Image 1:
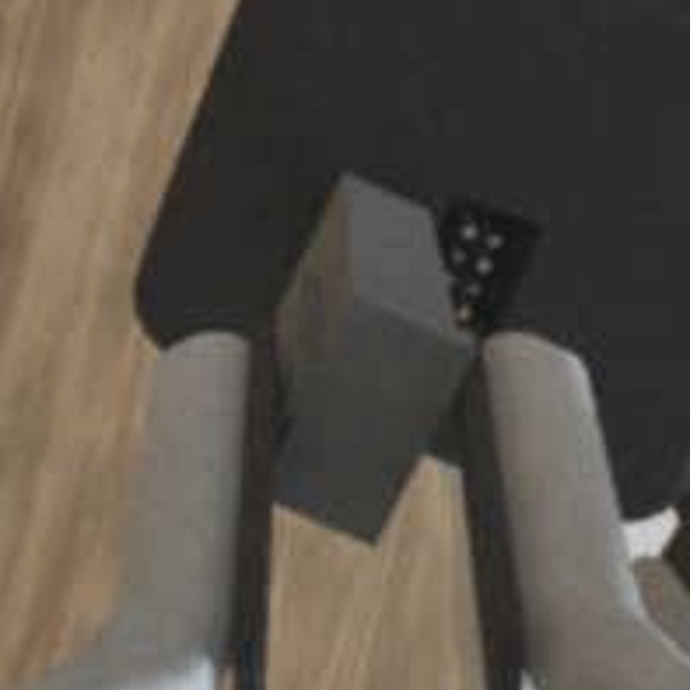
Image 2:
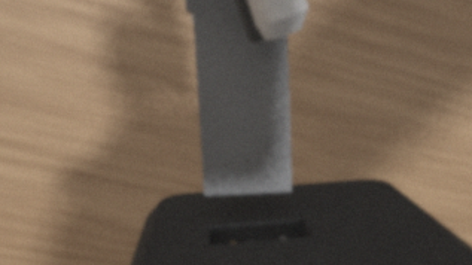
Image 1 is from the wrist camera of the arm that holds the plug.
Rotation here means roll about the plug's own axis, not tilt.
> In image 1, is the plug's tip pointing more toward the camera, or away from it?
away
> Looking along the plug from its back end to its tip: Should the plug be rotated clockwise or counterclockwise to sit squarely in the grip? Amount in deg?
25 deg counterclockwise
